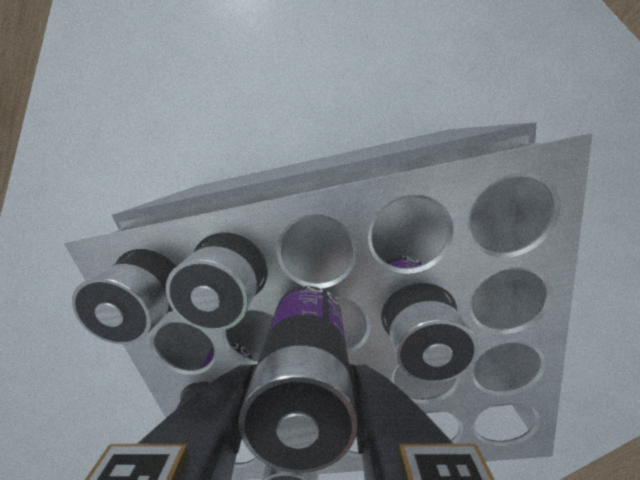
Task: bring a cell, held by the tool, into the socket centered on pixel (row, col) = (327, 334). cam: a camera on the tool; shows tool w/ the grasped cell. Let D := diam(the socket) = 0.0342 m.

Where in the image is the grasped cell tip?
(308, 316)
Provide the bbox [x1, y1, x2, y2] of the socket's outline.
[301, 299, 367, 353]
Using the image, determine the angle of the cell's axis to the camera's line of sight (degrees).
29
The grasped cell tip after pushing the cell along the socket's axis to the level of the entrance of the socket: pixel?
(309, 312)
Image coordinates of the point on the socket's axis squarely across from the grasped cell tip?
(334, 332)
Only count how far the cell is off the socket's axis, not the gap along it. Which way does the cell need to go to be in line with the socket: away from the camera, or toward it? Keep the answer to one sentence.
It needs to go away from the camera.
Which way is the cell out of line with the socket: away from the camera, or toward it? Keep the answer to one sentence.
It is out of line toward the camera.
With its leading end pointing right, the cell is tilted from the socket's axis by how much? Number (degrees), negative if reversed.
-2
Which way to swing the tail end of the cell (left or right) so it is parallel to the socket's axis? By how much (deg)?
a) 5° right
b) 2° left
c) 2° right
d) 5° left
b
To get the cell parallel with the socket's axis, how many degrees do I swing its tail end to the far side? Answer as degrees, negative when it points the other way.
8
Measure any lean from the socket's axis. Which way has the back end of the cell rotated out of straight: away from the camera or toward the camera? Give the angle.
Toward the camera, 8°
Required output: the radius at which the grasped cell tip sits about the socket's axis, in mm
15.9
